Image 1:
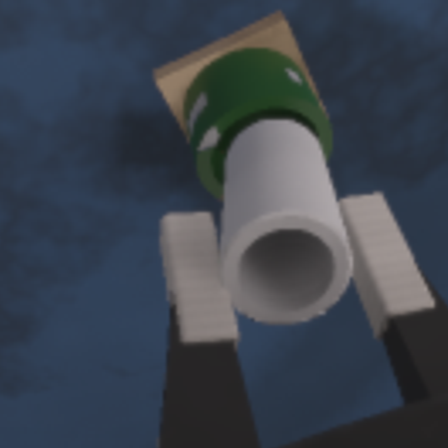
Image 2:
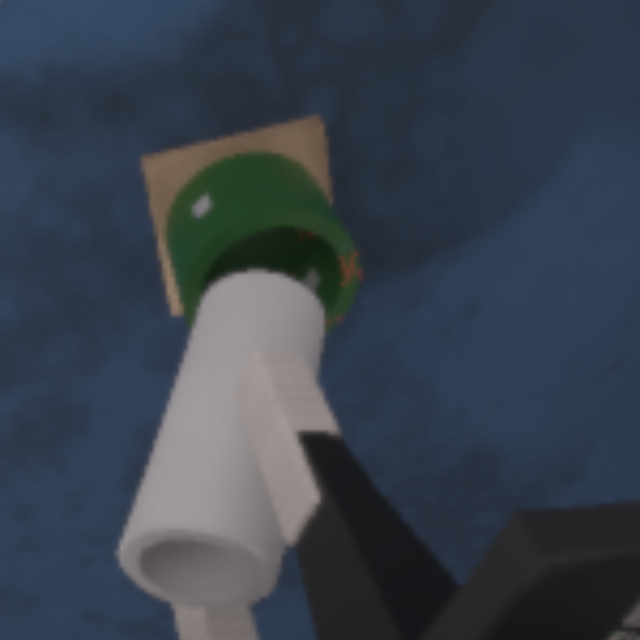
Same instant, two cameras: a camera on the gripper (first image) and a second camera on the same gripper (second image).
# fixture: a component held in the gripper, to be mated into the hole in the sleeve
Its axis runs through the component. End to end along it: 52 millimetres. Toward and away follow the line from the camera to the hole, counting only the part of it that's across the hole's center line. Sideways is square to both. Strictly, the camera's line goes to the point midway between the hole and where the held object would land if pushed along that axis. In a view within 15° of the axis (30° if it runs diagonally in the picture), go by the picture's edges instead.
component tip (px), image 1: x=274, y=164
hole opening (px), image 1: x=266, y=154
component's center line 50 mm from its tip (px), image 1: x=285, y=265
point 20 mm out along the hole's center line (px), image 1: x=286, y=207
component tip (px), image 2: x=261, y=319
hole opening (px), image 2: x=272, y=289
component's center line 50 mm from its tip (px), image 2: x=199, y=559
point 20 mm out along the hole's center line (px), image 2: x=299, y=356
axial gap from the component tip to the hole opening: 9 mm
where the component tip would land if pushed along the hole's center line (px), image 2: x=250, y=289
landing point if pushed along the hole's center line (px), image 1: x=265, y=140

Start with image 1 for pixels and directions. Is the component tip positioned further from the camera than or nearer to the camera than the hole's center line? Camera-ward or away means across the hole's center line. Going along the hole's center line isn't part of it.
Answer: nearer

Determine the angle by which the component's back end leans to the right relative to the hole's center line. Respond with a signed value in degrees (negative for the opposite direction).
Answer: -5.0

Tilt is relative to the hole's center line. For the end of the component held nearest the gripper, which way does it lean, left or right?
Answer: left

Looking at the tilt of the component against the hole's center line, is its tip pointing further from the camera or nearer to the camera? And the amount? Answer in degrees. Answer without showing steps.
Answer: further, 21.3 degrees

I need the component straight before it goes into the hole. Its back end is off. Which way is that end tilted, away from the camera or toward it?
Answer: Toward the camera.

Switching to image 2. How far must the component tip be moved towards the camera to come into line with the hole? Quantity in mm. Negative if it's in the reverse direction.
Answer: -2
